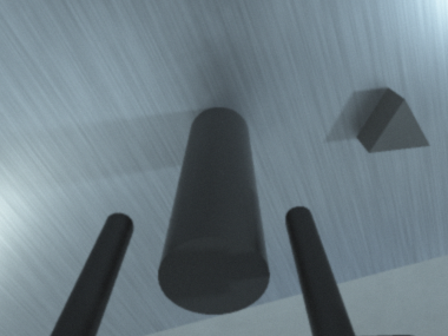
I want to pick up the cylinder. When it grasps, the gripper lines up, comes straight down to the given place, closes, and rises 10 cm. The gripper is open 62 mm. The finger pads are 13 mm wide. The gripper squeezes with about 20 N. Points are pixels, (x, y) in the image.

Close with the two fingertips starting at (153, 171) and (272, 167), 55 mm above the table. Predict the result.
It's held firmly, and lifts cleanly.
